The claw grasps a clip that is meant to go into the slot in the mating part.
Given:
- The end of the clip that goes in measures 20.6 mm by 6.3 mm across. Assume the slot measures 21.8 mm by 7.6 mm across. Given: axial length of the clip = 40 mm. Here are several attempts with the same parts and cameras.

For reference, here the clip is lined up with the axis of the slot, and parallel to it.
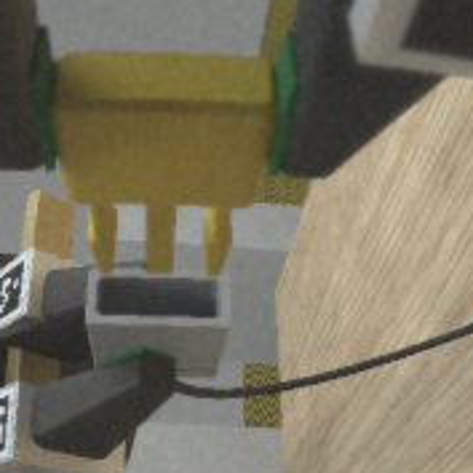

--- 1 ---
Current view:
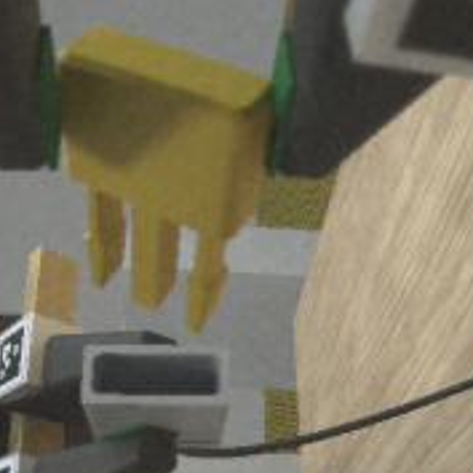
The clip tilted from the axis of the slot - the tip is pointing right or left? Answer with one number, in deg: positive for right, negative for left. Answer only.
-4
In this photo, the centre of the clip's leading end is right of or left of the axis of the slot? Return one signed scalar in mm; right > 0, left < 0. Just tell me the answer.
0.4
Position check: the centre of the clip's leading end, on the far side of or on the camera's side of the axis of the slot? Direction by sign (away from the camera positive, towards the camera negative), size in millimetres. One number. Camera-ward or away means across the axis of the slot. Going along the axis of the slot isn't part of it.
6.3
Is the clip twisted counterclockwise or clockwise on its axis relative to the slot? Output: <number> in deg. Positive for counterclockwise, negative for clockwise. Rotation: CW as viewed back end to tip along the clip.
-29
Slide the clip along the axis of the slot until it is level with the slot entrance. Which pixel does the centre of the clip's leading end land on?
[156, 340]

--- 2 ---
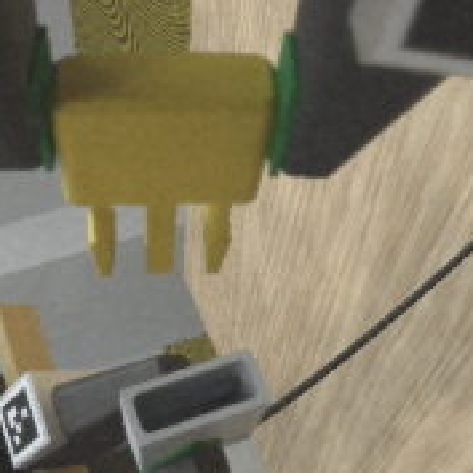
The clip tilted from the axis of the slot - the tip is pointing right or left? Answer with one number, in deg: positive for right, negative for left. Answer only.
-1
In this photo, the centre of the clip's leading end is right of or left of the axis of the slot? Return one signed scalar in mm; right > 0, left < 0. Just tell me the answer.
-7.6
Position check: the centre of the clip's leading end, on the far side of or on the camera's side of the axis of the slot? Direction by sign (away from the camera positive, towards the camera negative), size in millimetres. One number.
15.5
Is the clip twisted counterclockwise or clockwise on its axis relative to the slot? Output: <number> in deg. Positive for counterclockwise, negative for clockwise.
-18
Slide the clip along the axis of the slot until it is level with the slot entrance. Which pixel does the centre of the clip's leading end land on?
[158, 312]

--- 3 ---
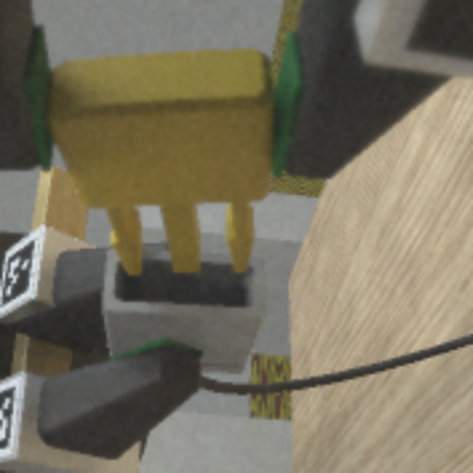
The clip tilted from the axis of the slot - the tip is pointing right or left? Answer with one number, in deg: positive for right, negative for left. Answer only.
8
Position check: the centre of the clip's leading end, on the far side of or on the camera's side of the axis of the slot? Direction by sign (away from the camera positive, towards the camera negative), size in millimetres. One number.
4.0
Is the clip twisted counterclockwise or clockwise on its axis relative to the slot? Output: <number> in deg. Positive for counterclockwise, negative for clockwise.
2
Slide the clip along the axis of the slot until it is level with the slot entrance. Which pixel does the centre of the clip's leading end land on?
[187, 259]

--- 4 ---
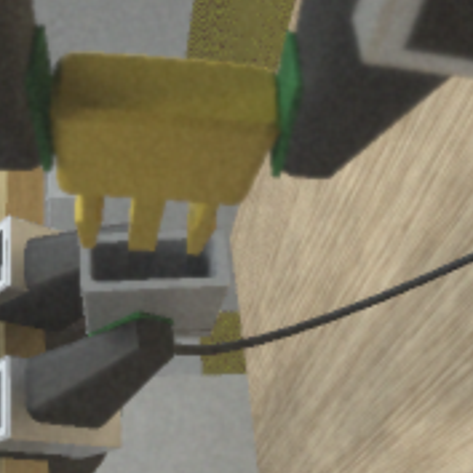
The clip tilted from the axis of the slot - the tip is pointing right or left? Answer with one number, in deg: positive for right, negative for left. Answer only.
-3
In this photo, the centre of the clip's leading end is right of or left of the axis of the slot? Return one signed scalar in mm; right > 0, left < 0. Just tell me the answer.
-2.4
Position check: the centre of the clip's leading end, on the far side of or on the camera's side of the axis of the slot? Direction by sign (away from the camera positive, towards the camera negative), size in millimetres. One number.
0.3
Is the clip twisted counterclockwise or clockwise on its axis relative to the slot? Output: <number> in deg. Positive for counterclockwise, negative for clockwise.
-5
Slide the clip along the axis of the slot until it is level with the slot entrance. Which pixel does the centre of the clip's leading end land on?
[140, 256]

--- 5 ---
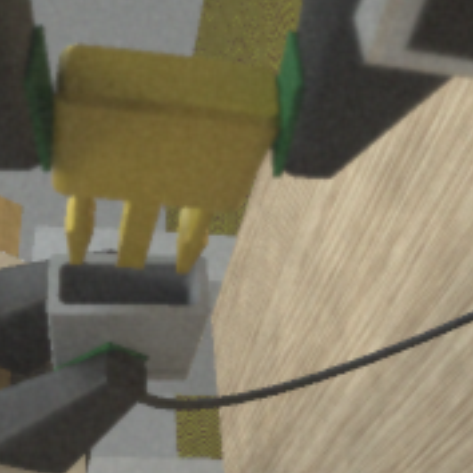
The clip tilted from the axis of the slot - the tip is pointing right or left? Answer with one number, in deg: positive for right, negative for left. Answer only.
-3
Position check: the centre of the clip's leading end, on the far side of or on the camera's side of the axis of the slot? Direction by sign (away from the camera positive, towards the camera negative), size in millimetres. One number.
4.7
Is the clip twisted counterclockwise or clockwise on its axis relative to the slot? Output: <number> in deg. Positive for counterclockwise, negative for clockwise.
-3
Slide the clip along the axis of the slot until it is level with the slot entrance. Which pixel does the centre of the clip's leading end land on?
[129, 258]

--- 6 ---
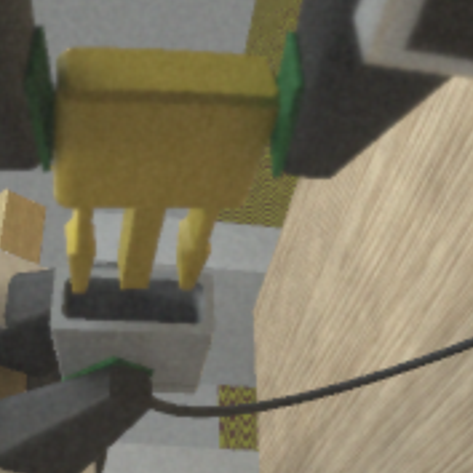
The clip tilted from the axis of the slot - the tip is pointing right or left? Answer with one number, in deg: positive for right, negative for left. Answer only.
-5
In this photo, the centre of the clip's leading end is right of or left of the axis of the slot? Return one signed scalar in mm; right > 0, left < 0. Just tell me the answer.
-0.4
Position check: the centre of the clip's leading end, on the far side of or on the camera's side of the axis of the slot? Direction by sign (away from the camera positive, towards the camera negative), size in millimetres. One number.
3.4
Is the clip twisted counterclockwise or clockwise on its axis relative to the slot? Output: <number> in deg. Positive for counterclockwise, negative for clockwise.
7
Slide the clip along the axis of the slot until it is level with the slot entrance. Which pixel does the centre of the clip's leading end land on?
[131, 280]

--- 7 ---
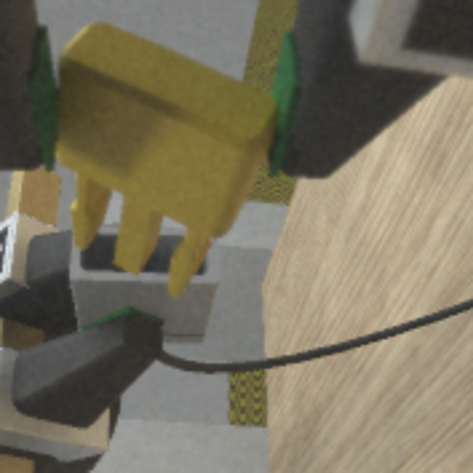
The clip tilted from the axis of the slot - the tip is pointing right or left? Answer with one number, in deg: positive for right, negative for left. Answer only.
-5
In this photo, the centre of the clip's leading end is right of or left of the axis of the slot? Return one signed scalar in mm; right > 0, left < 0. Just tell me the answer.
-1.6
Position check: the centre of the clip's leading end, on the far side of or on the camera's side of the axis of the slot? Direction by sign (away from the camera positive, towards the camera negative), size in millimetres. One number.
-5.3
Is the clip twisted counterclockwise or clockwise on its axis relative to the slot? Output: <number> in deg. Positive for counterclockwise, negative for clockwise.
-26
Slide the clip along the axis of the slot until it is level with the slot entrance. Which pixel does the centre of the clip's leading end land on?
[134, 280]
